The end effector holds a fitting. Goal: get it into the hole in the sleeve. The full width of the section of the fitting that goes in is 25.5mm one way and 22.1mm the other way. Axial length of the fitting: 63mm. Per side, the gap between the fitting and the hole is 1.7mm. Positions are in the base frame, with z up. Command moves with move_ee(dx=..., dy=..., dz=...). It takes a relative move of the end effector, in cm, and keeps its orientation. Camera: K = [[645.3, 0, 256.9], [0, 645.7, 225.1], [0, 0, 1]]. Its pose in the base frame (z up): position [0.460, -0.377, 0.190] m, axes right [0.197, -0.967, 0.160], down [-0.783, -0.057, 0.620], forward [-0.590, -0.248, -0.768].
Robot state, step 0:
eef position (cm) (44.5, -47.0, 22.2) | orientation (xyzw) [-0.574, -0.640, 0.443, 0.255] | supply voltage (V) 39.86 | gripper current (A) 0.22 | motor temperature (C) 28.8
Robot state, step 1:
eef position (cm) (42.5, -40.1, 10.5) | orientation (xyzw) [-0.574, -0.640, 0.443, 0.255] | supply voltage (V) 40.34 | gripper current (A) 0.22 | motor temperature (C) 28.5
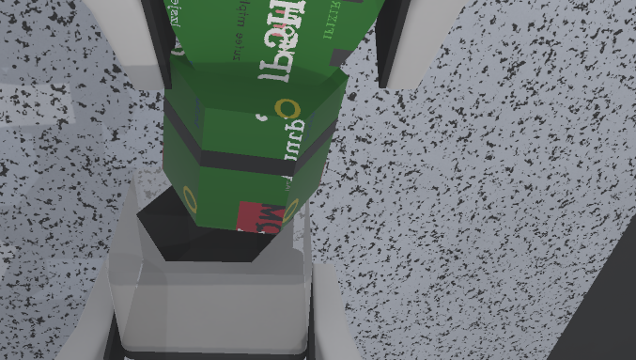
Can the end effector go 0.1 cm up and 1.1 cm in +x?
move_ee(dx=1.1, dy=0.0, dz=0.1)

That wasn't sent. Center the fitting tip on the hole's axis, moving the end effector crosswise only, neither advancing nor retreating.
move_ee(dx=-0.1, dy=0.4, dz=-0.9)

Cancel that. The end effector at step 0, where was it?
(44.5, -47.0, 22.2)
